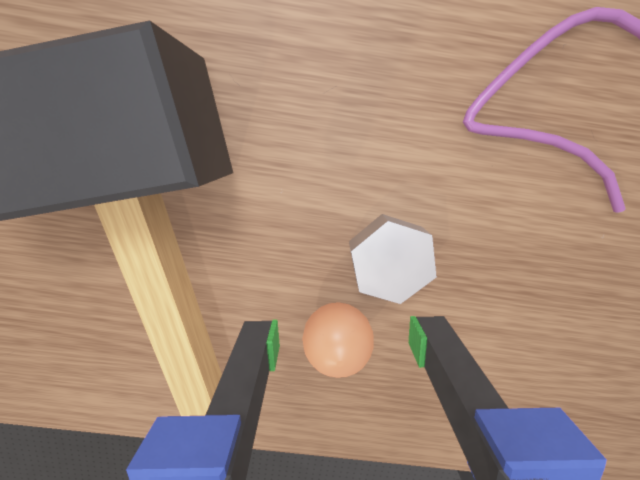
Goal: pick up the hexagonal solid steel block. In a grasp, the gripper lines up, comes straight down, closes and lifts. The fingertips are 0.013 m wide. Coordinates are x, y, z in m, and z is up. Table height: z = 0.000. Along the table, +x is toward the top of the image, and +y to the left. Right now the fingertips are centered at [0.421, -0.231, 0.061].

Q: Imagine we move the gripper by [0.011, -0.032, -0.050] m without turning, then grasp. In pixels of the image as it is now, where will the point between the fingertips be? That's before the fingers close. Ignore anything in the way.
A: [394, 260]

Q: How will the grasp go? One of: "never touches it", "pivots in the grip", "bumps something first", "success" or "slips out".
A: success

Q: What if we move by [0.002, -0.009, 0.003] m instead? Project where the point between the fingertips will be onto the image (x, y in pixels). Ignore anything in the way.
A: [366, 331]
